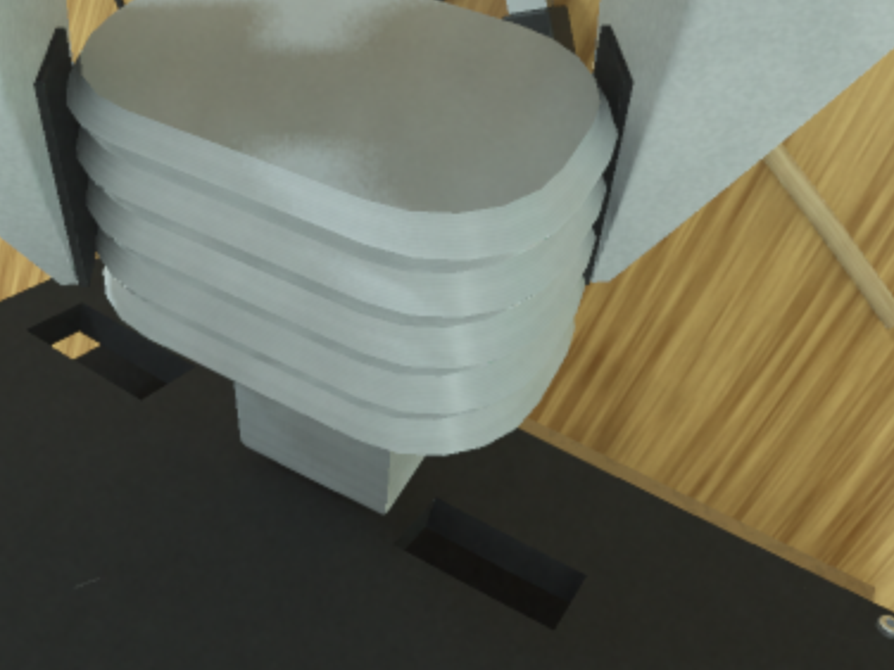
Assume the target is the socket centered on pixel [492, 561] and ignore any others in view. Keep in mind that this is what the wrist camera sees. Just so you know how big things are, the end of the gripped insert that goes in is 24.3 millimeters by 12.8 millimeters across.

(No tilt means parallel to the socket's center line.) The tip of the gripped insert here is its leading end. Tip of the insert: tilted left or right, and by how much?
Right by 7°

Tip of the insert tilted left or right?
Right

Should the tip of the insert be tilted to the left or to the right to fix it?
The tip should be tilted to the left.

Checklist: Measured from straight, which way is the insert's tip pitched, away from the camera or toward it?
The tip is pitched 20° away from the camera.

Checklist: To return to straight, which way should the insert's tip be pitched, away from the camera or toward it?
The tip should be pitched 20° toward the camera.

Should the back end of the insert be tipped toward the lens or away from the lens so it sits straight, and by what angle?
Away from the lens, 20°

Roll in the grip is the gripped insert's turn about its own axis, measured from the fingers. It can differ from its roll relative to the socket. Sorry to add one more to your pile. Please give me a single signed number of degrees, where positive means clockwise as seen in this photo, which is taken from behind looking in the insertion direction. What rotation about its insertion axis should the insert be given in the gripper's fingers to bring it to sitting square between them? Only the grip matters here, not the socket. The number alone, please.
-31

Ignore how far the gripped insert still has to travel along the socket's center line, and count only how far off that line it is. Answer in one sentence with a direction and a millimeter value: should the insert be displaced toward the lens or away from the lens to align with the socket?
It should be displaced 5.9 mm toward the lens.

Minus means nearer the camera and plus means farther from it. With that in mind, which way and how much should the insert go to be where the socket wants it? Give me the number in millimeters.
-5.9 mm

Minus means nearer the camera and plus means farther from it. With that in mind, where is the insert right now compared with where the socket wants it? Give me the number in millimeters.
+5.9 mm

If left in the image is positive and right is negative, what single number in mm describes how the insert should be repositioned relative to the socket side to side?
-26.8 mm
